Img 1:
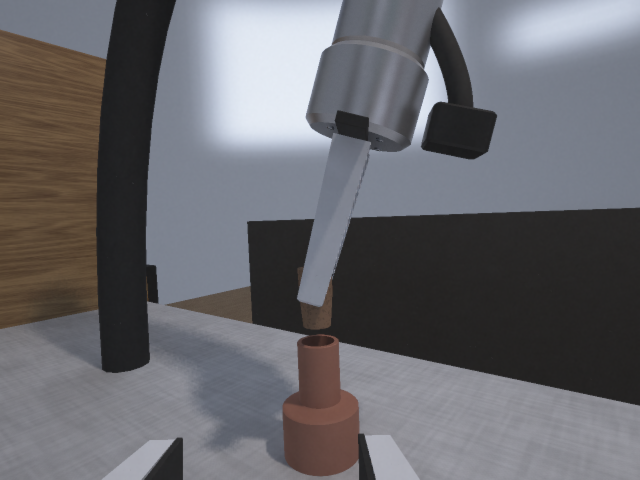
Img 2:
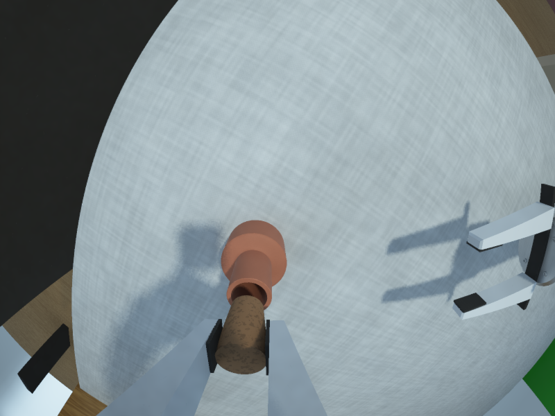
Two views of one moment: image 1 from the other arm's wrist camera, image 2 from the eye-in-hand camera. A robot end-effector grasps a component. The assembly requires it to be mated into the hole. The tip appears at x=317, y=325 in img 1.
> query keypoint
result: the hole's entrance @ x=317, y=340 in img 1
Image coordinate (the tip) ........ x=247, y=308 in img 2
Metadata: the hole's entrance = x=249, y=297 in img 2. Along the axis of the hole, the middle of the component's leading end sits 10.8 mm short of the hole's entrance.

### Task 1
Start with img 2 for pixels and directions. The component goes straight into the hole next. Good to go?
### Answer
Yes. It's lined up and straight, so guide it straight in.
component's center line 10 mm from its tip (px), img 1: x=316, y=310
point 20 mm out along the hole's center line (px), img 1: x=316, y=312
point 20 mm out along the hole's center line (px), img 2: x=246, y=318
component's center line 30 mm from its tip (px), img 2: x=242, y=345
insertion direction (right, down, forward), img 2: [-0.01, -0.26, 0.97]
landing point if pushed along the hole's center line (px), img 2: x=248, y=297
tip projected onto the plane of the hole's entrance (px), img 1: x=317, y=340
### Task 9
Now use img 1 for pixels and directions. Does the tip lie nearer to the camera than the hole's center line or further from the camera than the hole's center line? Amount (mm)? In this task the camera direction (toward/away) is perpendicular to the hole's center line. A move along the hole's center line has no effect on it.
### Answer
further, 0.1 mm
